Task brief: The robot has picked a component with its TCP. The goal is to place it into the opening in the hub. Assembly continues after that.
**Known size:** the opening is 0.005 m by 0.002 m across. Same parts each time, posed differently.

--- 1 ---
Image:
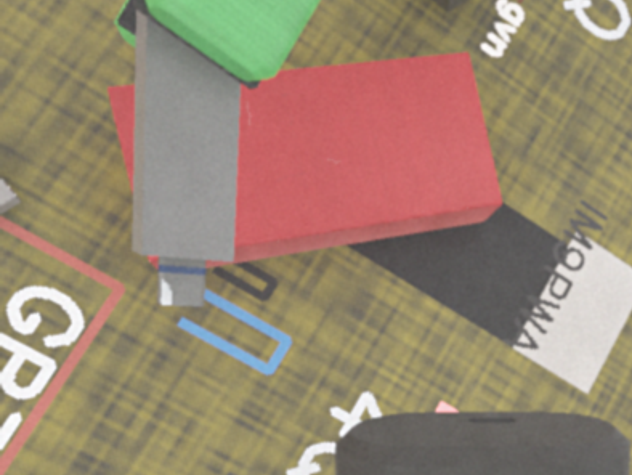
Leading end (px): (181, 304)

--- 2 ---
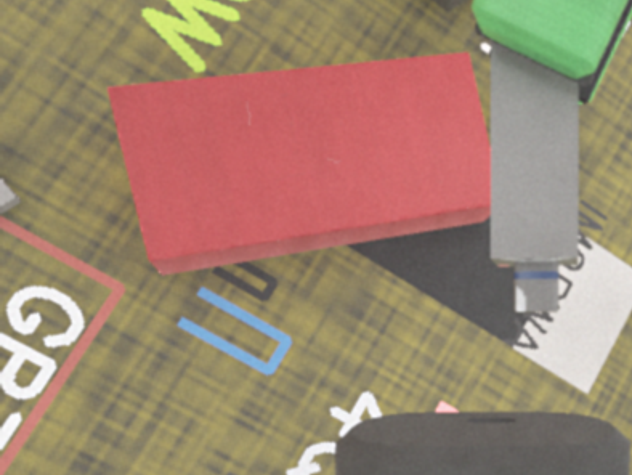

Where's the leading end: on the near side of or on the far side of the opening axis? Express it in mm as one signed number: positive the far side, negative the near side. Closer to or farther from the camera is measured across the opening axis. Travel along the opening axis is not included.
-2.0

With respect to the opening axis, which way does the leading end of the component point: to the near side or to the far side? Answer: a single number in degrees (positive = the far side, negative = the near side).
-8.2
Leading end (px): (536, 311)

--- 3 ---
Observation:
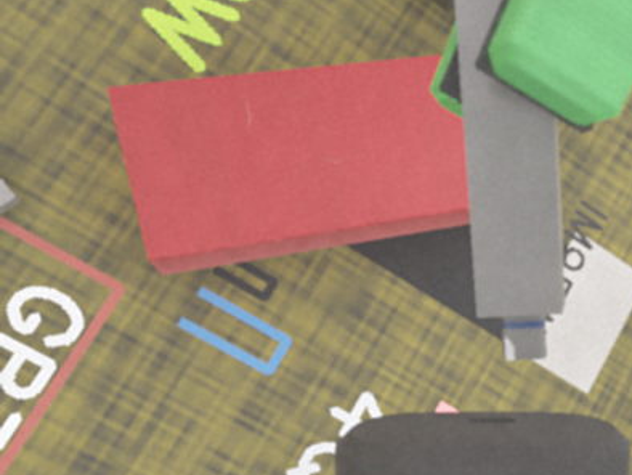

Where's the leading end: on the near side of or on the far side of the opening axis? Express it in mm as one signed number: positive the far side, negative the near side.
-1.2

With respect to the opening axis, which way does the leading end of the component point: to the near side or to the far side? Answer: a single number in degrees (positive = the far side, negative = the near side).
3.0
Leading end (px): (525, 358)

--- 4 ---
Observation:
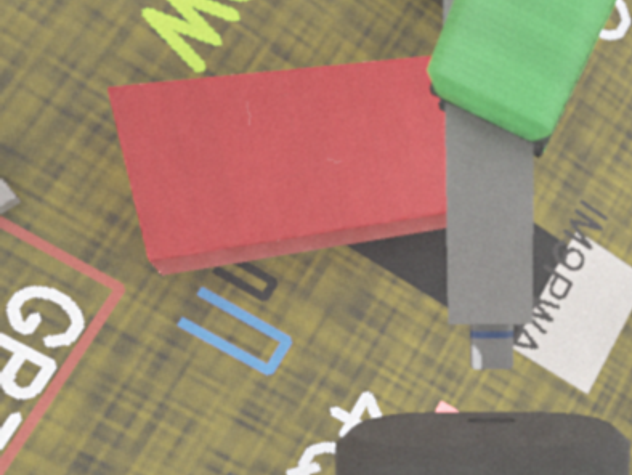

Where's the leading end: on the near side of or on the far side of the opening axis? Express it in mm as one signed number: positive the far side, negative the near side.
0.0

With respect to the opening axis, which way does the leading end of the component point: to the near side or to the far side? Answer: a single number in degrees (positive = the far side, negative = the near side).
0.0
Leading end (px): (491, 367)

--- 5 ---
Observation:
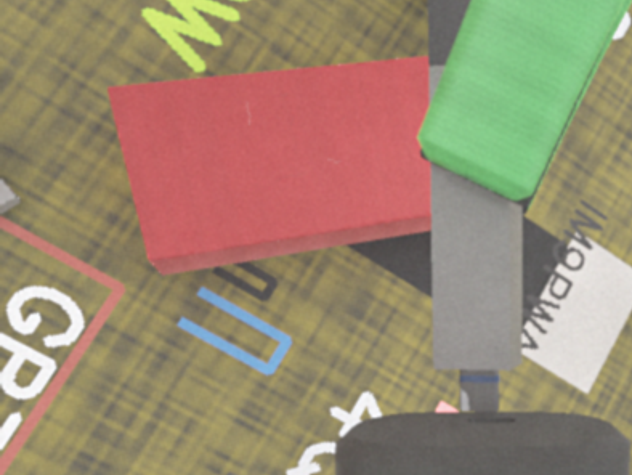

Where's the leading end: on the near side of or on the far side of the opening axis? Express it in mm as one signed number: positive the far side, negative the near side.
3.8

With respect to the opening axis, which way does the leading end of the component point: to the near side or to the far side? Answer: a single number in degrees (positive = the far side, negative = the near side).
-3.1
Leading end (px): (479, 410)

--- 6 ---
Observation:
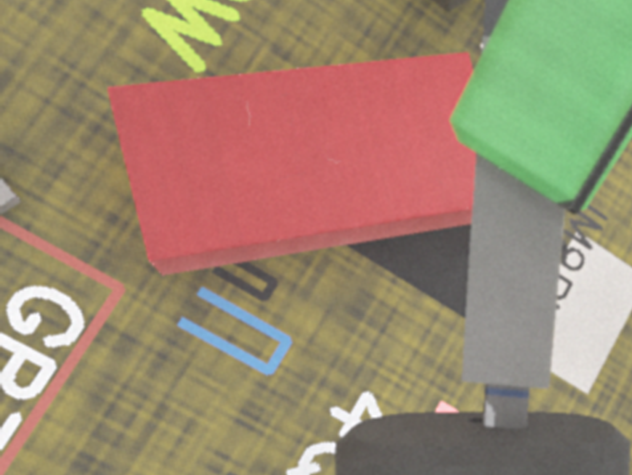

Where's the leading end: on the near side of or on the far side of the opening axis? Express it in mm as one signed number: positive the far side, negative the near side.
-3.6

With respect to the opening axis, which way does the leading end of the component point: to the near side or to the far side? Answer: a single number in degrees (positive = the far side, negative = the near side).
1.0
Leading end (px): (504, 425)

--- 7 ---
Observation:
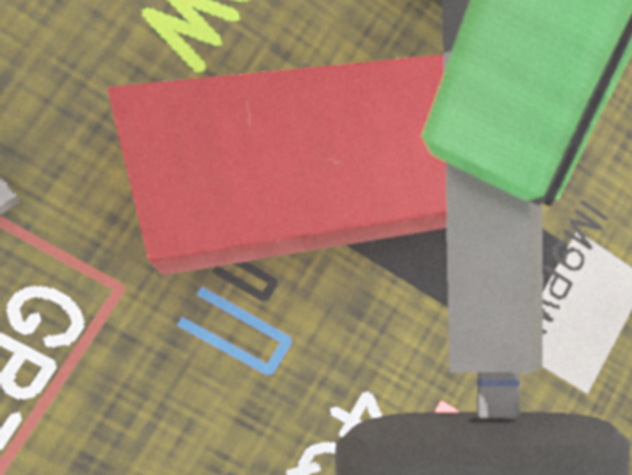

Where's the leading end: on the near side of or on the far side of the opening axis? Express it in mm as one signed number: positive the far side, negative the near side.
-1.0

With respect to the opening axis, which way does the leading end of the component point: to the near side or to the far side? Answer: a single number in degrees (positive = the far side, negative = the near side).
-4.6
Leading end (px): (498, 416)

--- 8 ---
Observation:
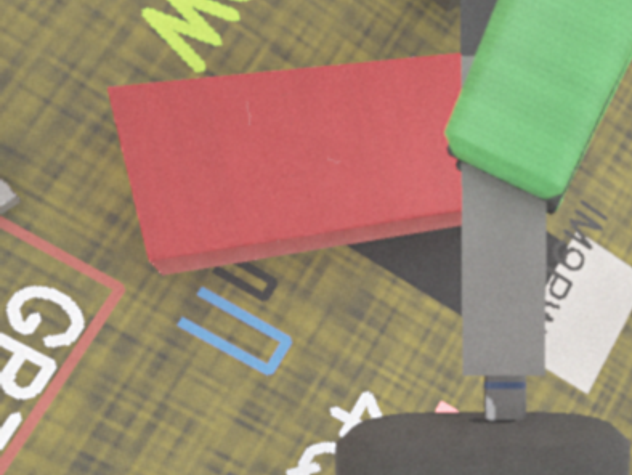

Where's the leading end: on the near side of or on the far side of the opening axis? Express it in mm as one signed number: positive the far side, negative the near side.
0.0

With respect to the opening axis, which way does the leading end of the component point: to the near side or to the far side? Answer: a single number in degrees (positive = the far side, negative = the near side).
-4.2
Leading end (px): (505, 418)
